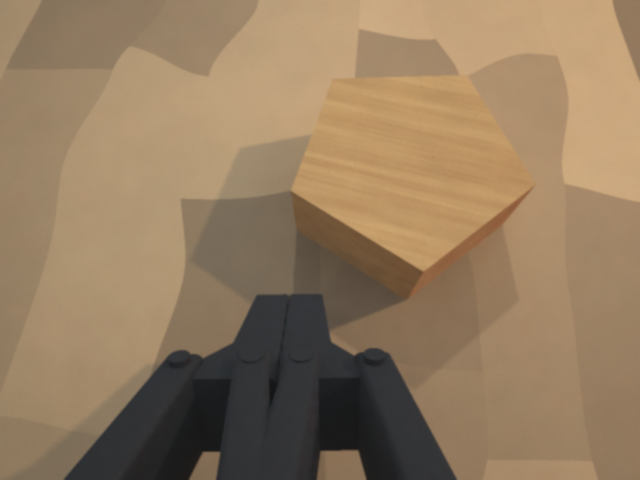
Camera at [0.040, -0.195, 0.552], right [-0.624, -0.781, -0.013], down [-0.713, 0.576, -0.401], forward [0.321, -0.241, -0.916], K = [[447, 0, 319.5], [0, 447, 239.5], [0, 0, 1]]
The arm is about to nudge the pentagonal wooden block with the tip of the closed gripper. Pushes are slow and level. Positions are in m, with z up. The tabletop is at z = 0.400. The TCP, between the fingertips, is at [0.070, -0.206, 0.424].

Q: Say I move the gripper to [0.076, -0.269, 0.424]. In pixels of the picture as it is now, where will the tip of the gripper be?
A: [432, 188]

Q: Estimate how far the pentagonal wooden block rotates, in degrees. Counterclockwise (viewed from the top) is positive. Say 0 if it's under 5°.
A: 33

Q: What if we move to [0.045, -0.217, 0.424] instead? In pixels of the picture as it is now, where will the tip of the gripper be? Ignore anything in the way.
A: [376, 368]

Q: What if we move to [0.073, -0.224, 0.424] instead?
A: [333, 277]
